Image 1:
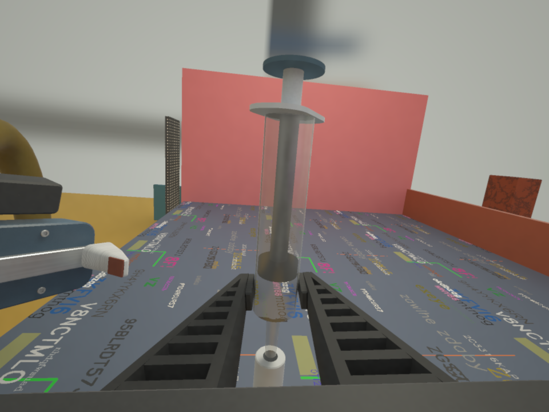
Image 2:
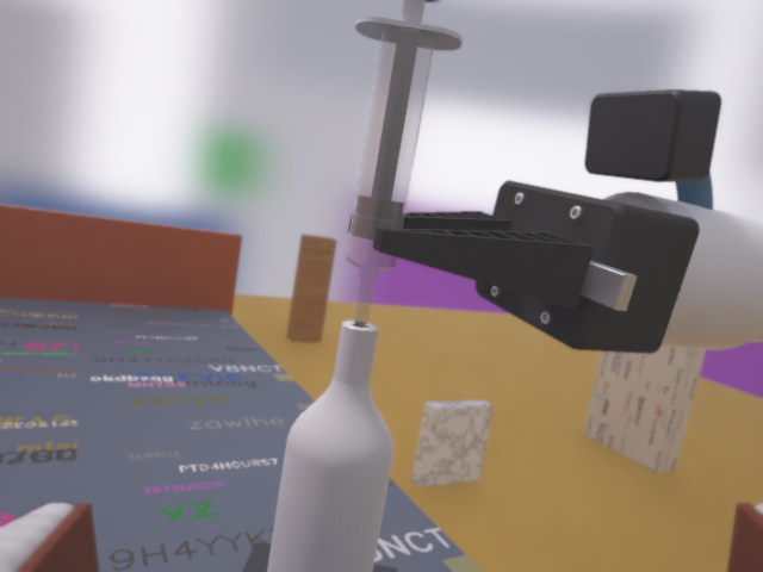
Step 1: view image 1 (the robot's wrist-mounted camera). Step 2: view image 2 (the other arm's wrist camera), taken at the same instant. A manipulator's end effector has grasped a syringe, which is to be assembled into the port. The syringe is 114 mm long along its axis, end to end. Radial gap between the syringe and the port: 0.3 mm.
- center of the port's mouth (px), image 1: (270, 355)
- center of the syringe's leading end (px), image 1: (270, 353)
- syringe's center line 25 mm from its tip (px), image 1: (274, 301)
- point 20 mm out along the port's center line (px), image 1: (274, 314)
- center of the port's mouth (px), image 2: (360, 325)
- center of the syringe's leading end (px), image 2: (360, 323)
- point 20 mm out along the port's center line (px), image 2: (369, 270)
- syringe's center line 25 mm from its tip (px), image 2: (372, 253)
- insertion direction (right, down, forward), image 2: [-0.16, 0.98, 0.13]
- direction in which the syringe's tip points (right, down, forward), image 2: [-0.17, 0.98, 0.14]
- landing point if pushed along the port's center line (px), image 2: (360, 325)
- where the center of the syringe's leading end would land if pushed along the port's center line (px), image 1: (270, 355)
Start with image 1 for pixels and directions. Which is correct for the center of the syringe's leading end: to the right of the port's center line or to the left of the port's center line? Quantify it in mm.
0.0 mm
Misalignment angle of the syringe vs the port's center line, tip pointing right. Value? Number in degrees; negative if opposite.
0
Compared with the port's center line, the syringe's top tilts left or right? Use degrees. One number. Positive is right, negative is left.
0
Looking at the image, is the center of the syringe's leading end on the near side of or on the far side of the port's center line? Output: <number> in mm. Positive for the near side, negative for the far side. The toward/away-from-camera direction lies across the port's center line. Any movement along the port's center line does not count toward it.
-0.2
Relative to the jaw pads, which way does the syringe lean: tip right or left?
left
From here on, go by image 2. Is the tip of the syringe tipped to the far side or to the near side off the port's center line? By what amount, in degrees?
0°
